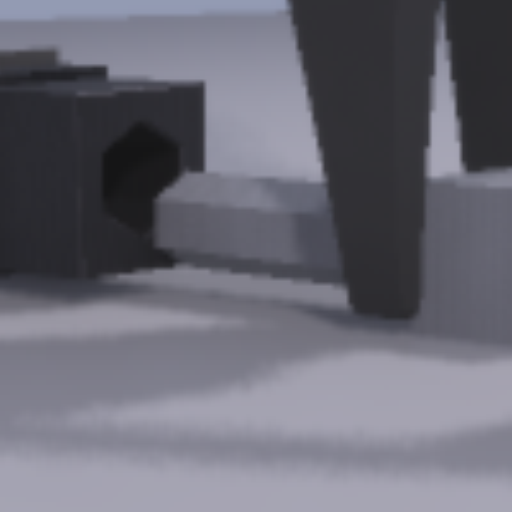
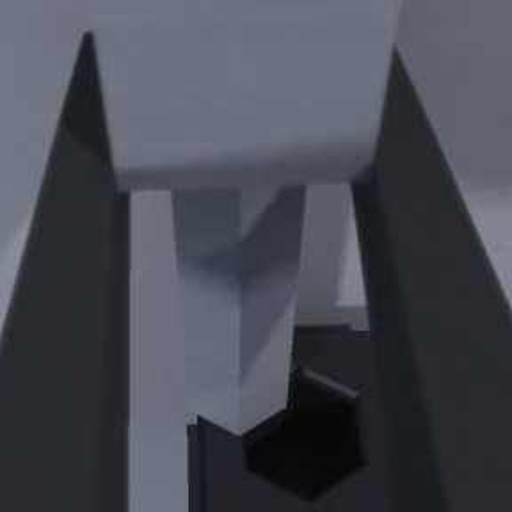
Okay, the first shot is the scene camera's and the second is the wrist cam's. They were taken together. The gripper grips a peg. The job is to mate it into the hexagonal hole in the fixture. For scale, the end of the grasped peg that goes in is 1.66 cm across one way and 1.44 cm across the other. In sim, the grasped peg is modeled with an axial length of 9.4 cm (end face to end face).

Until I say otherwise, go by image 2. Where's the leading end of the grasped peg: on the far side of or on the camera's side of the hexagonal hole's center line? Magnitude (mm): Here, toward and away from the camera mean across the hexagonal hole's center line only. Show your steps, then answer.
Image 2: tip at [236, 382], hexagonal hole at [301, 430]
Image 1: tip at [188, 219], hexagonal hole at [144, 180]
Let g be the gap along the axis, d the offset away from image 2's camera, and s the offset to the right in image 2
s ≈ -9.9 mm
In image 2 it looks 5.3 mm out along the axis: 0.38 g + 0.92 d + 0.08 s = 5.3
In image 1 it looks 8.0 mm out along the axis: 0.65 g + 0.03 d - 0.76 s = 8.0
Solving: g = 0.4 mm, d = 6.4 mm
So: far side, 6.4 mm
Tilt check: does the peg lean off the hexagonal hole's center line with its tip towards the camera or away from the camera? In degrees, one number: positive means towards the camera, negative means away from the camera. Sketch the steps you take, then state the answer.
If it were straight, the peg would be seen about 24° from end-on
It's seen about 25° from end-on
Its rear end leans 25 - 24 = 1° away from the camera, so its tip points towards the camera
So: 1
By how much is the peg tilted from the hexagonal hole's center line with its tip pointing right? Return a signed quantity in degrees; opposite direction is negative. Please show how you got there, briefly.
Tip at [236, 382]
50 mm back along its center line: [236, 187]
If it were straight, that would be at [230, 189]
The difference has a component of 5.9 px right
At about 8.89 px/mm, that's 5.9 / 8.89 = 0.7 mm
Its rear end leans asin(0.7 / 50) = 1° that way, so its tip points left
So: -1
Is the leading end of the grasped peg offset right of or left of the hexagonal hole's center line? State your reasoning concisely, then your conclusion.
Tip at [236, 382], hexagonal hole at [301, 430]
Gap along the axis ≈ 0.3 mm
Pushed straight in, it lands at [236, 383]
Its miss has a component of 67.2 px left
Scale that way ≈ 6.76 px/mm
Offset = 67.2 / 6.76 = 9.9 mm
So: left
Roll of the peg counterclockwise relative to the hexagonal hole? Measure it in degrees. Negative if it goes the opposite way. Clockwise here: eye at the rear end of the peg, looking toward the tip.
0
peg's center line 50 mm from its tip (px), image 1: [393, 240]
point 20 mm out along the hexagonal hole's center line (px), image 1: [223, 186]
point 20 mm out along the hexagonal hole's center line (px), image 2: [307, 369]
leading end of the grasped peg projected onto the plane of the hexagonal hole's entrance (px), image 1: [186, 219]
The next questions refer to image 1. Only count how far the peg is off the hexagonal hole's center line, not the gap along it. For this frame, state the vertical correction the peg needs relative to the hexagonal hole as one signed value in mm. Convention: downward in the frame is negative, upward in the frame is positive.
+6.0 mm
